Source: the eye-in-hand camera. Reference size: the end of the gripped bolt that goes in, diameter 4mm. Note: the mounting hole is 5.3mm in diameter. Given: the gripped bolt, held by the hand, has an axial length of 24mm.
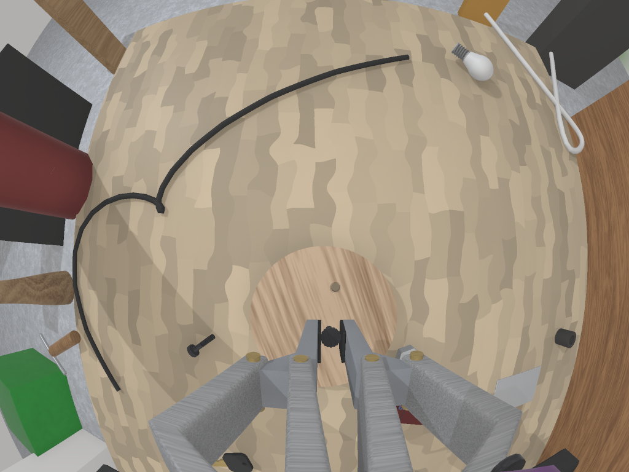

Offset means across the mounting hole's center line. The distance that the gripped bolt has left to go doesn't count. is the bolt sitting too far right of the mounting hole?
no
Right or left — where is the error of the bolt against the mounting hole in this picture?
Left
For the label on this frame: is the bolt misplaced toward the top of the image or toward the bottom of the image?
Bottom
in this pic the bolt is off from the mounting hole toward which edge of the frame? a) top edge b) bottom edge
b
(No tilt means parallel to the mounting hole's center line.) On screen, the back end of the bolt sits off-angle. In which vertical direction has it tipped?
Up
